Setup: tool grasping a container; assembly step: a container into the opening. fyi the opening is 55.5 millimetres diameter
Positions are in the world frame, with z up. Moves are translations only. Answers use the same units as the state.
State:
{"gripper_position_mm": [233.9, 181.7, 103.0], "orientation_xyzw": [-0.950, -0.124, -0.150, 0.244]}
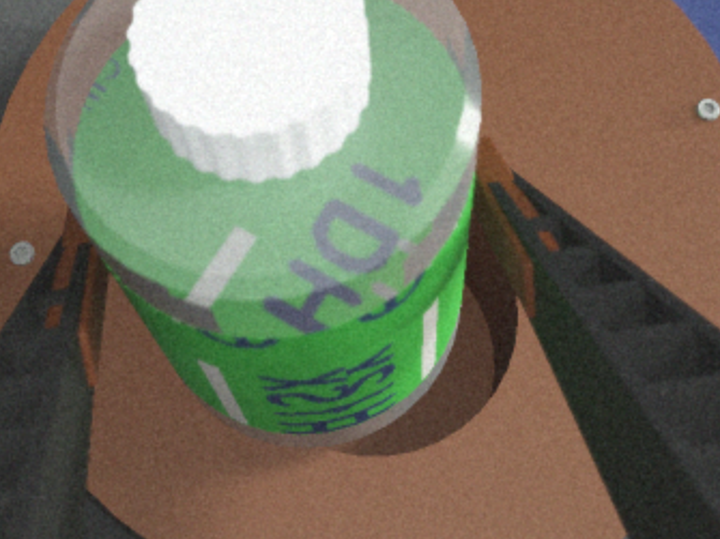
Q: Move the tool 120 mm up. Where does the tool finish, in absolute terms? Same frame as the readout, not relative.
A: [233.9, 181.7, 223.0]
